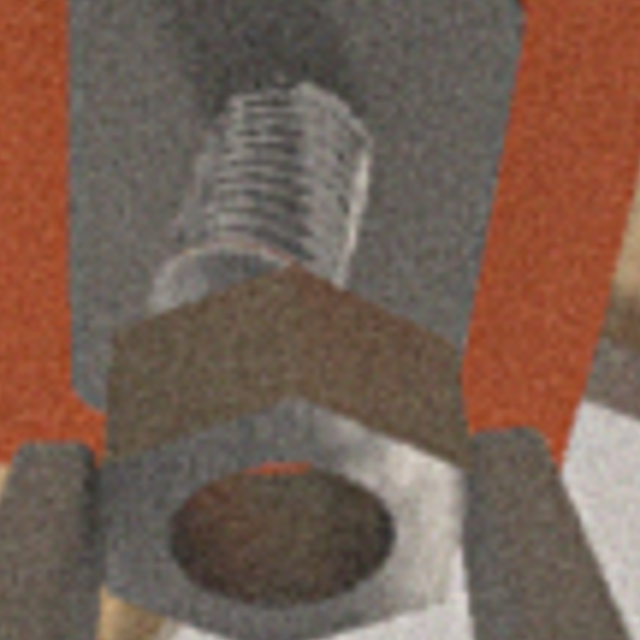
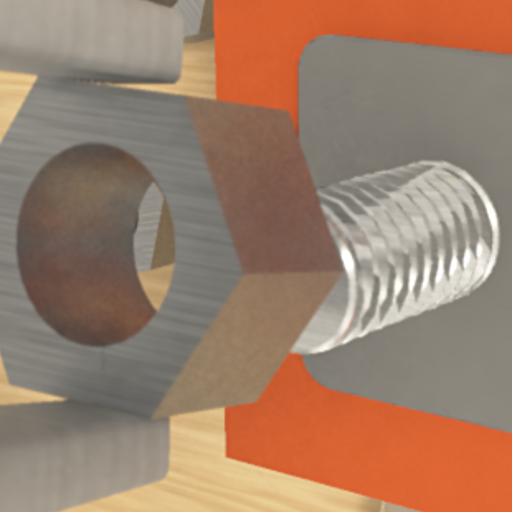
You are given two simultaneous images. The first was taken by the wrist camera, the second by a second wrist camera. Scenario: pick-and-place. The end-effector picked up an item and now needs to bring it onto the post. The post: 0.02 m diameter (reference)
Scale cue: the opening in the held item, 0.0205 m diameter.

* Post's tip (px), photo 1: (239, 320)
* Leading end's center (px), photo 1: (278, 403)
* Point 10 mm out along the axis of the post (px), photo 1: (219, 384)
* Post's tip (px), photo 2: (288, 278)
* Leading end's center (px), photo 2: (206, 245)
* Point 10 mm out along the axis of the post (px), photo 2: (230, 296)
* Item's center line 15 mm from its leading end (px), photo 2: (107, 245)
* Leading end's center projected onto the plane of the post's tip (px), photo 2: (279, 225)
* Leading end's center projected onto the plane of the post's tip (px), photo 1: (299, 322)
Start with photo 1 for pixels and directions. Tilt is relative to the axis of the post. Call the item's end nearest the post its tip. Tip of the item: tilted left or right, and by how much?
Left by 11°
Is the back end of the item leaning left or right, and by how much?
Right, 11°
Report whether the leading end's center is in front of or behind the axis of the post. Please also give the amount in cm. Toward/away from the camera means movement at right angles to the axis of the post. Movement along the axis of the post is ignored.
In front, 0.2 cm
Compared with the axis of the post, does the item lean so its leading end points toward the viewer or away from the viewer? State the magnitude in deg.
Toward, 1°
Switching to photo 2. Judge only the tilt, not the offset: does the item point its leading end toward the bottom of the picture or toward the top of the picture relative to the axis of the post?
Down
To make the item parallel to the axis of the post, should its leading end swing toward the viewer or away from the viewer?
Toward
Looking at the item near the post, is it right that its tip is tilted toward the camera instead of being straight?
No
